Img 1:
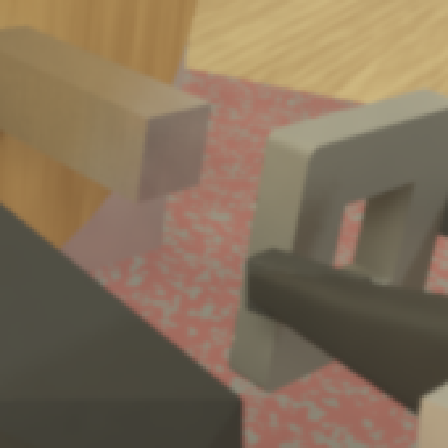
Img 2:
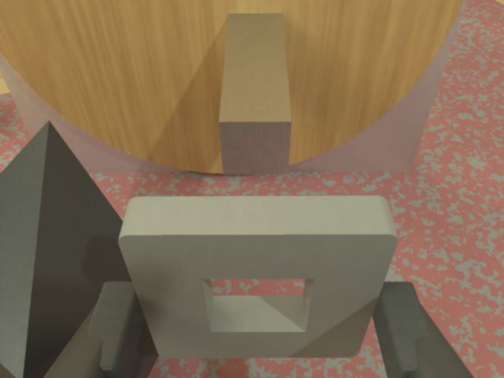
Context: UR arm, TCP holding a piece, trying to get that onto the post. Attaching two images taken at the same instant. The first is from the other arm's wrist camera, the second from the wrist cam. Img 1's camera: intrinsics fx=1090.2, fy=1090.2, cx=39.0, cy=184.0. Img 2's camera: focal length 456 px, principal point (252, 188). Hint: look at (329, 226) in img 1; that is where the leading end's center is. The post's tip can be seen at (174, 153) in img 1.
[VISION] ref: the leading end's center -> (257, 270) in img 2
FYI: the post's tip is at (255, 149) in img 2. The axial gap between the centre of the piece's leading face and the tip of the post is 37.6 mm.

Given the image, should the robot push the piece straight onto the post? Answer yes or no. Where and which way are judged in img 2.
Yes. It's lined up and straight, so guide it straight on.
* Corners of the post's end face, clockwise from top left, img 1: (147, 118), (211, 103), (199, 185), (136, 203)
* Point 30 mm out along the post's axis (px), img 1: (293, 209)
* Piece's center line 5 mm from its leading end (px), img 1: (352, 237)
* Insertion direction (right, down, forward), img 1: [-0.63, -0.36, 0.69]
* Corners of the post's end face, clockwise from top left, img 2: (218, 121), (291, 121), (288, 174), (222, 174)
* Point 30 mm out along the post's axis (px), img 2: (255, 240)
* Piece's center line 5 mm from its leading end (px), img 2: (257, 291)
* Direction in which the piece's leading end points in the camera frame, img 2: [0.00, -0.72, 0.70]
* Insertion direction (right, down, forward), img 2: [0.01, -0.72, 0.70]
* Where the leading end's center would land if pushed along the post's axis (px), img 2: (257, 149)
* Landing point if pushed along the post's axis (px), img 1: (176, 153)
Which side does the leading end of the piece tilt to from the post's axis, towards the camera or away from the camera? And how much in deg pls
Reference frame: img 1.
0°
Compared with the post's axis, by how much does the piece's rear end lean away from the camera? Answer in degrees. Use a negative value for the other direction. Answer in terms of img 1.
0
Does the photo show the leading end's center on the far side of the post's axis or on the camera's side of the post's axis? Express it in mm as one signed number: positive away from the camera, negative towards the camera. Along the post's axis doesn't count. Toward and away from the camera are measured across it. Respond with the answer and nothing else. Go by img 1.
1
